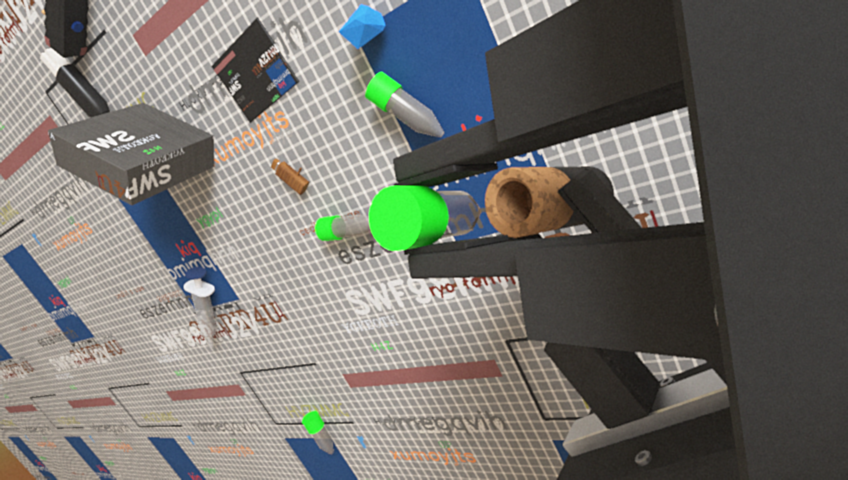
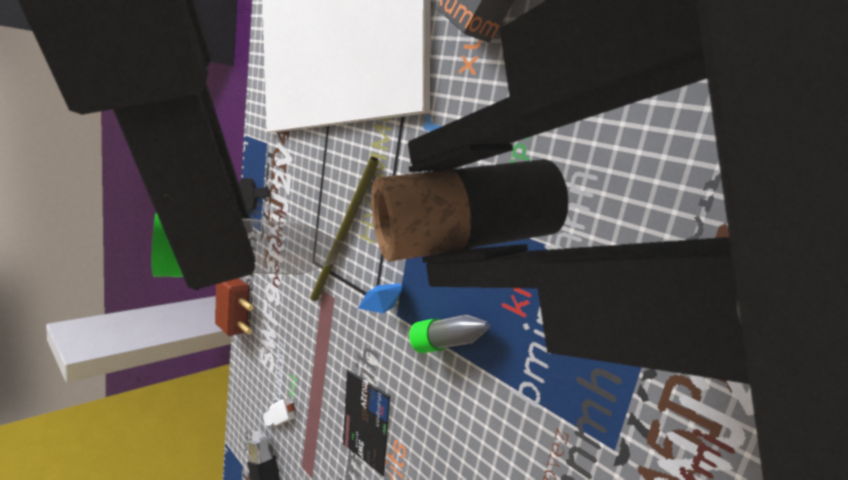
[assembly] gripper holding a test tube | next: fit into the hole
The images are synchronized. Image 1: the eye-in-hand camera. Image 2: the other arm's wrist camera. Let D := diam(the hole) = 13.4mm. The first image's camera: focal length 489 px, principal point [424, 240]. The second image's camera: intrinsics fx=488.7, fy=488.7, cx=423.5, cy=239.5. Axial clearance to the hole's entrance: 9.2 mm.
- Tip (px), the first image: [476, 211]
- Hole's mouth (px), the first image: [511, 202]
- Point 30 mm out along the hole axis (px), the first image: [444, 209]
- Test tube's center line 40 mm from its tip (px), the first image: [399, 218]
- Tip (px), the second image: [348, 251]
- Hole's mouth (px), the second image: [381, 220]
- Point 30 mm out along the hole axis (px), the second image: [256, 237]
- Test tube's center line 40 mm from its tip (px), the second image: [166, 241]
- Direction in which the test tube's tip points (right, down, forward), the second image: [0.92, 0.06, 0.40]
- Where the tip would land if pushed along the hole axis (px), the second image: [383, 245]
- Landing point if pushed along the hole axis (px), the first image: [494, 209]
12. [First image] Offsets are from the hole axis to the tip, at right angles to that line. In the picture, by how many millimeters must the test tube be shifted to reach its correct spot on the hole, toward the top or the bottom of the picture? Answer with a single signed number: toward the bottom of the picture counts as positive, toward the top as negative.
-1 mm
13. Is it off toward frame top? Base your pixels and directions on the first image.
No
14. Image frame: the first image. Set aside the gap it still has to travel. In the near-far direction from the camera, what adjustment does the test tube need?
Move it nearer the camera.
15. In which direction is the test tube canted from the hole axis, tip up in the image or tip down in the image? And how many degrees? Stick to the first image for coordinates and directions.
Down, 1 deg
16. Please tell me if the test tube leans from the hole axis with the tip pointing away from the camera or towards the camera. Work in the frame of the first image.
Away
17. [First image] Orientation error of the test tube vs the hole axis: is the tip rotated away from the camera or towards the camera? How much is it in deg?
Away, 13 deg
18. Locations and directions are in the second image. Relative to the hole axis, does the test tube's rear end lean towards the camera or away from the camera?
Towards
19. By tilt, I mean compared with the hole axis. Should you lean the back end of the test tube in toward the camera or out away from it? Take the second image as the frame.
away
